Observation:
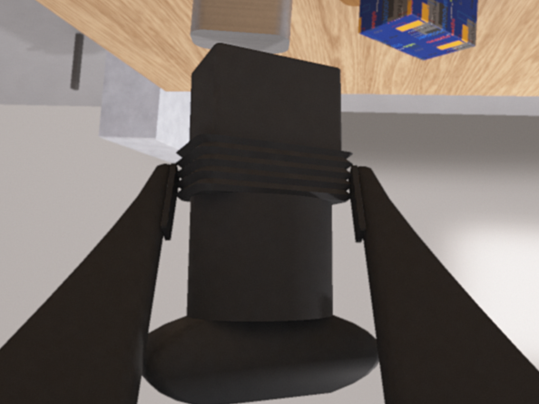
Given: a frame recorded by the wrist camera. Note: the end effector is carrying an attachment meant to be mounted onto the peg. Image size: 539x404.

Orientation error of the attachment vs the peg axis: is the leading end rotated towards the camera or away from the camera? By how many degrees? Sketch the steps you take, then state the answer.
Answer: If it were straight, the attachment would be seen about 72° from end-on
It's seen about 67° from end-on
Its back end leans 72 - 67 = 5° towards the camera, so its leading end points away from the camera
=> away, 5°
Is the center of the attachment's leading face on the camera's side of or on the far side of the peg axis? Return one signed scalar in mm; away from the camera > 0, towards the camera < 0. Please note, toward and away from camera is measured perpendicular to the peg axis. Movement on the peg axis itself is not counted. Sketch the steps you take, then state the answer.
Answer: Leading end at (264, 71), peg at (240, 42)
Gap along the axis ≈ 7.8 mm
Pushed straight on, it lands at (267, 36)
Its miss has a component of 8.5 px towards the camera
Scale that way ≈ 1.72 px/mm
Offset = 8.5 / 1.72 = 4.9 mm
=> -4.9
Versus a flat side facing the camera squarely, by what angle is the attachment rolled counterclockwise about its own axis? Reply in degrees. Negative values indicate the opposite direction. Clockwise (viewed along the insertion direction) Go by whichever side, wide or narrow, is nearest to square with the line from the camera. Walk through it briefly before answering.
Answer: Across its leading end, its midline runs from (201, 58) to (321, 82)
Square to the camera, that would run from (199, 70) to (330, 71)
So it's rolled about 25° clockwise
=> -25
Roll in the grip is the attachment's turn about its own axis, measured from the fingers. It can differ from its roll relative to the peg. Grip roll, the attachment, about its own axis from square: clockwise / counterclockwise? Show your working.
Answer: Across its leading end, its midline runs from (201, 58) to (321, 82)
Square in the fingers, that would run from (199, 70) to (330, 71)
So it's rolled about 25° clockwise
=> clockwise
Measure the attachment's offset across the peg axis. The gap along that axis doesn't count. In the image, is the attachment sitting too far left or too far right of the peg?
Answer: Right
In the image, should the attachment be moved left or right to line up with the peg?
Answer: Left
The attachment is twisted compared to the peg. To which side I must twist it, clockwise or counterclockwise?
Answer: Counterclockwise
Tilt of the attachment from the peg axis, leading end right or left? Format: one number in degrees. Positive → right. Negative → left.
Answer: -3
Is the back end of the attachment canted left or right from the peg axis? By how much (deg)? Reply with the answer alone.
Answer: right, 3°
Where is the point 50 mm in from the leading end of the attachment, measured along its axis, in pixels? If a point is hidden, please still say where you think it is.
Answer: (262, 306)
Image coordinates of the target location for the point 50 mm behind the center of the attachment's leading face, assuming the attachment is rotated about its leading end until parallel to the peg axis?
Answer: (247, 303)
